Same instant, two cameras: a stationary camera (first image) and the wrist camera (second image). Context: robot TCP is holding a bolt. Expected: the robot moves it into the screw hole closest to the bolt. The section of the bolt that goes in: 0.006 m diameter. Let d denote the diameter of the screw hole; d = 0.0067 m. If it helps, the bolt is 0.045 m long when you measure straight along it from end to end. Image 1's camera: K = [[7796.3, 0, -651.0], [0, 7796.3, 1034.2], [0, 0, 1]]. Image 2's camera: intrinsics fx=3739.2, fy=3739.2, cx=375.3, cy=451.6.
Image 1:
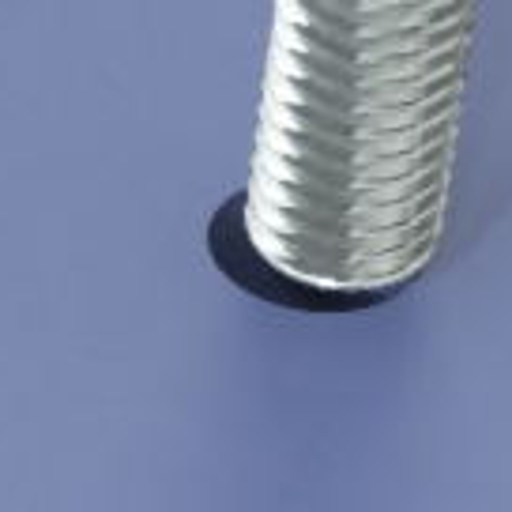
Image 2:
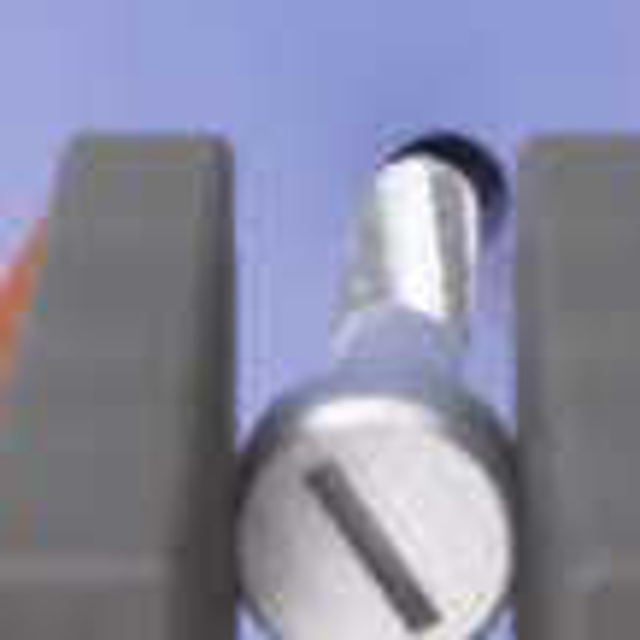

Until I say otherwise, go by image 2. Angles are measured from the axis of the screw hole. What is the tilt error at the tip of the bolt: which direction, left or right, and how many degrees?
Right, 3°
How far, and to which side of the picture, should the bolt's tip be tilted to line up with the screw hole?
3° to the left
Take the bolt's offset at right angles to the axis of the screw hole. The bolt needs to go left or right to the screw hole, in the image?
Right
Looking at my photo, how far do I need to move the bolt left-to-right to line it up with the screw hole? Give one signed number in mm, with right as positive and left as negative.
+1.2 mm
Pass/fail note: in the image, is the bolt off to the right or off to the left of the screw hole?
Off to the left
